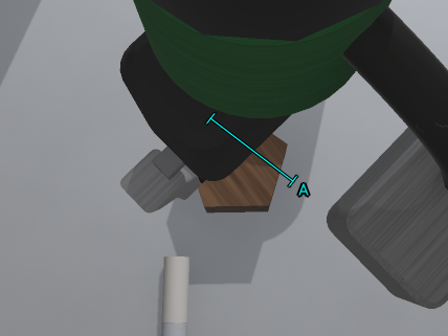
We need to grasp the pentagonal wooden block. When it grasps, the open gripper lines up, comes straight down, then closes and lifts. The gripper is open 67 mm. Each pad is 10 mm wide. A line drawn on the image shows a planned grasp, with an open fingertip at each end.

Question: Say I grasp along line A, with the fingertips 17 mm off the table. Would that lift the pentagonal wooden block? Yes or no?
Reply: Yes
